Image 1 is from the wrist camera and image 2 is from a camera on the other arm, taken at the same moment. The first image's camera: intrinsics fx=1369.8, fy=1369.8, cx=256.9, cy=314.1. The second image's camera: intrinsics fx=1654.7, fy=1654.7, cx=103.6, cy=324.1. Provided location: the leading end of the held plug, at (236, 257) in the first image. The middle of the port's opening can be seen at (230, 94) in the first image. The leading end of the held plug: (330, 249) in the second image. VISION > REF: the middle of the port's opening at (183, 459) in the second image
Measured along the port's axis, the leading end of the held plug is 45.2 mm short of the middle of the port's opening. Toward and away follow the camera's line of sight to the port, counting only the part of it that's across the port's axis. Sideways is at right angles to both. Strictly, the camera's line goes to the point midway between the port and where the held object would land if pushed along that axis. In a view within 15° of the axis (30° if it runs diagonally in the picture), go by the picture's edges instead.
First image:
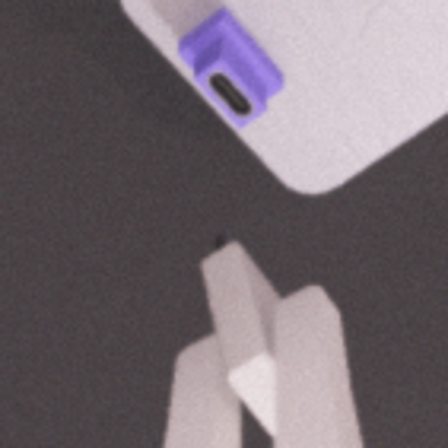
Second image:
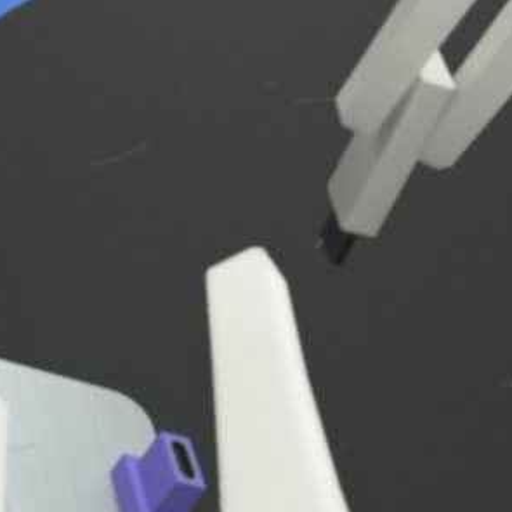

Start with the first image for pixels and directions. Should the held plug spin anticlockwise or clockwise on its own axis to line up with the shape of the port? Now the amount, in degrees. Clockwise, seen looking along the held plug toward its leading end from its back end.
anticlockwise, 7°
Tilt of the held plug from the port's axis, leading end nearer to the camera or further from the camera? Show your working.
Leading end at (236, 257)
30 mm back along its center line: (269, 383)
If it were straight, that would be at (232, 410)
The difference has a component of 24.9 px nearer to the camera
At about 6.95 px/mm, that's 24.9 / 6.95 = 3.6 mm
Its back end leans asin(3.6 / 30) = 7° that way, so its leading end points further from the camera
Final answer: further
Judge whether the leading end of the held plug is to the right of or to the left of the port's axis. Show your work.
Leading end at (236, 257), port at (230, 94)
Gap along the axis ≈ 45.2 mm
Pushed straight in, it lands at (239, 93)
Its miss has a component of 9.2 px to the right
Scale that way ≈ 6.45 px/mm
Offset = 9.2 / 6.45 = 1.4 mm
Final answer: right
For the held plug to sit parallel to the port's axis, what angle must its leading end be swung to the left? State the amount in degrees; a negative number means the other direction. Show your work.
Leading end at (236, 257)
30 mm back along its center line: (269, 383)
If it were straight, that would be at (232, 410)
The difference has a component of 35.4 px to the right
At about 9.06 px/mm, that's 35.4 / 9.06 = 3.9 mm
Its back end leans asin(3.9 / 30) = 7° that way, so its leading end points to the left
Final answer: -7
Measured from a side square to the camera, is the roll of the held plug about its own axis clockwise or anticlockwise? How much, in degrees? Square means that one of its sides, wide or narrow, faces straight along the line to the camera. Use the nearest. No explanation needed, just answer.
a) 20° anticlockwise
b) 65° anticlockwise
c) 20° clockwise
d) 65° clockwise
a
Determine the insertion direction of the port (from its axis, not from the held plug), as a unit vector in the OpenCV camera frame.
[0.00, -0.60, 0.80]
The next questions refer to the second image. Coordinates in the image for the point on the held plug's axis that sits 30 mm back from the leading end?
(419, 82)
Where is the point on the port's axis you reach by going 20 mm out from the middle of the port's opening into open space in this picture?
(248, 373)
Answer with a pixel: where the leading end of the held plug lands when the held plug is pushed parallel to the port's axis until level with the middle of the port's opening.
(175, 455)
